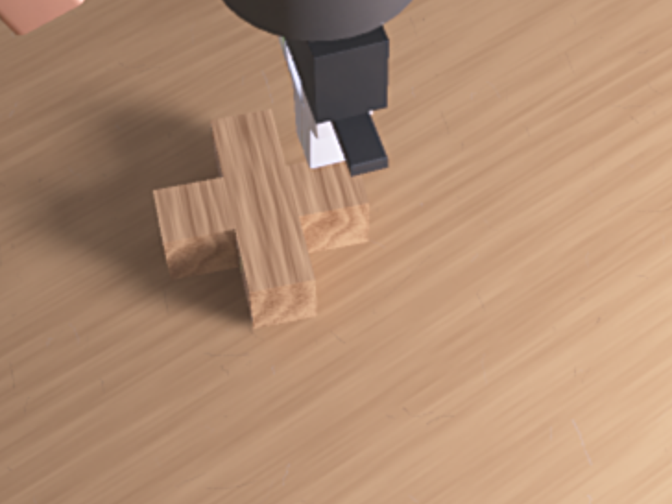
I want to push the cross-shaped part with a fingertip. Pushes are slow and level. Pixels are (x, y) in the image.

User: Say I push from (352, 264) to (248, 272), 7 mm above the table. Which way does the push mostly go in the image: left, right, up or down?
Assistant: left

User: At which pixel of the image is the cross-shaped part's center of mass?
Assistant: (262, 216)

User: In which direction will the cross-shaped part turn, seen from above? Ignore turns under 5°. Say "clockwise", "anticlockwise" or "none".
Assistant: clockwise
